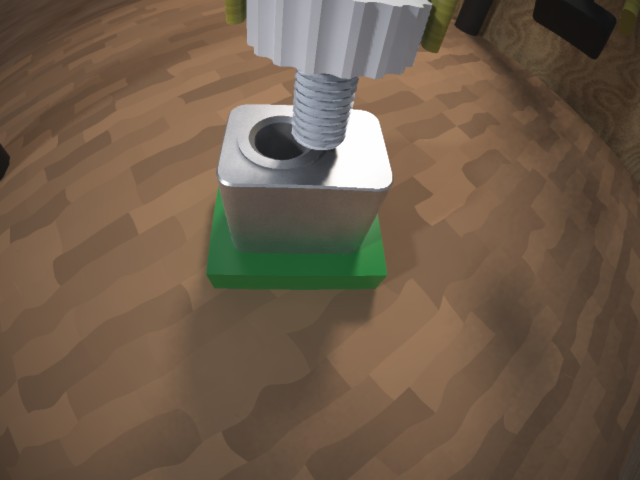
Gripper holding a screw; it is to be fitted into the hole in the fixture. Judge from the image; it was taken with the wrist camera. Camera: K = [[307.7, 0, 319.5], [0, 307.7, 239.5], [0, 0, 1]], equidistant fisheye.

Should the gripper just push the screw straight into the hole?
Not yet. Tilt the screw's top 2.8 degrees closer to the camera, pivoting on its tip. Move the screw 13 mm left. Then guide it straight in.
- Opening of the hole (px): (281, 136)
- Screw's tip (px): (318, 133)
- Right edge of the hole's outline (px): (309, 138)
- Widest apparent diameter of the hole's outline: 55 px
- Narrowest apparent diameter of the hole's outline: 37 px
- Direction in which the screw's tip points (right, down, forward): [-0.11, 0.51, 0.85]
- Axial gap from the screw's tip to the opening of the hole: 3 mm
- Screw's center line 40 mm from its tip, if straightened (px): (336, 32)
